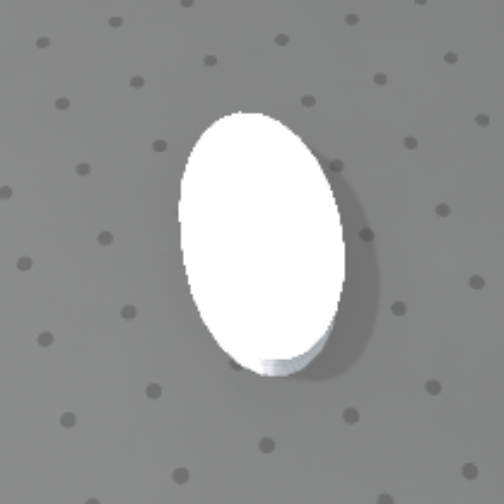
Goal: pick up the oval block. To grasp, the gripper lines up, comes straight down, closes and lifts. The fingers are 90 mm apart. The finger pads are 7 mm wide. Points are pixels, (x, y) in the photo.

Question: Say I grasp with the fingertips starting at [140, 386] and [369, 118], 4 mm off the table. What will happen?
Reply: It's held firmly, and lifts cleanly.
